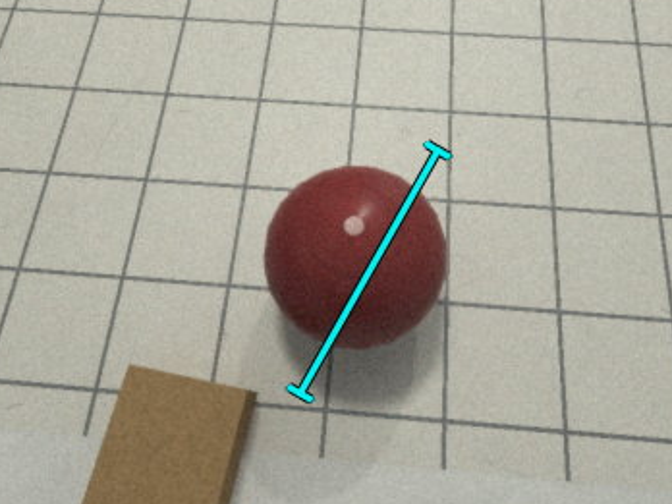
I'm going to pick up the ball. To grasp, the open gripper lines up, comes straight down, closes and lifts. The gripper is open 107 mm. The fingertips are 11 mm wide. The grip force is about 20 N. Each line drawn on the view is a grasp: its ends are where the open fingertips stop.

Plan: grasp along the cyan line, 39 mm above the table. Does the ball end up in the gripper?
Yes.
